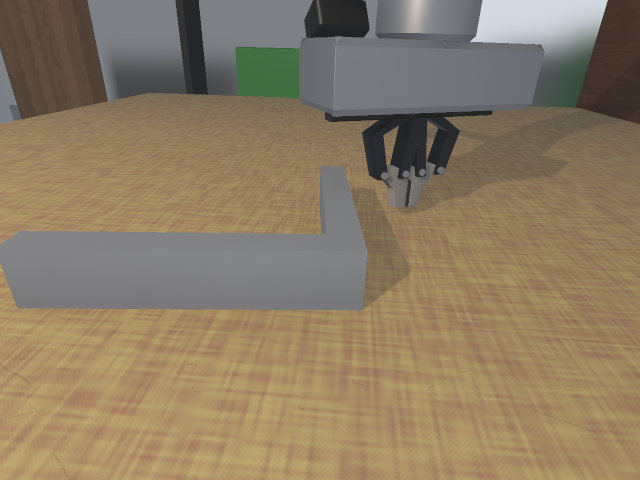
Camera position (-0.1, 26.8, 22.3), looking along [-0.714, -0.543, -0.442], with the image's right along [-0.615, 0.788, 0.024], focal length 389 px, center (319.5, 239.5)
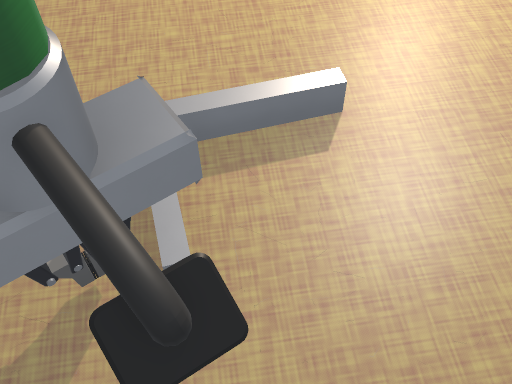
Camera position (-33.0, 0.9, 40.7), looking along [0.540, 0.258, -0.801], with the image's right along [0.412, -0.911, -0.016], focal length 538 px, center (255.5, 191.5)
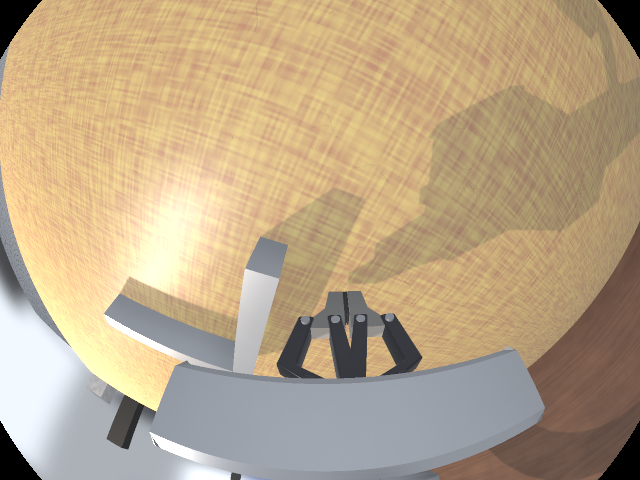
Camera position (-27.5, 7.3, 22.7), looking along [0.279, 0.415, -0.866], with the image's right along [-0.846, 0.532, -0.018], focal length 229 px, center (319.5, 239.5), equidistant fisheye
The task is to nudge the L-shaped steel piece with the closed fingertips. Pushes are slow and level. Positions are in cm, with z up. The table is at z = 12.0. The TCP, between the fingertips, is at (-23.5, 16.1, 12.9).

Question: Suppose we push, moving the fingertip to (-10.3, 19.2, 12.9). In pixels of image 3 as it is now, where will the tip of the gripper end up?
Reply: (234, 364)

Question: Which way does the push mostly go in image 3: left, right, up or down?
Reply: left

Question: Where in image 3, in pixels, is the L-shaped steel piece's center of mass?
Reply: (202, 333)

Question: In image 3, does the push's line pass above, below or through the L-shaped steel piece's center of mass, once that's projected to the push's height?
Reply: Below it

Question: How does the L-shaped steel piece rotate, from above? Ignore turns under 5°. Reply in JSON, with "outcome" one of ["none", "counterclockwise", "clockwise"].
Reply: {"outcome": "clockwise"}
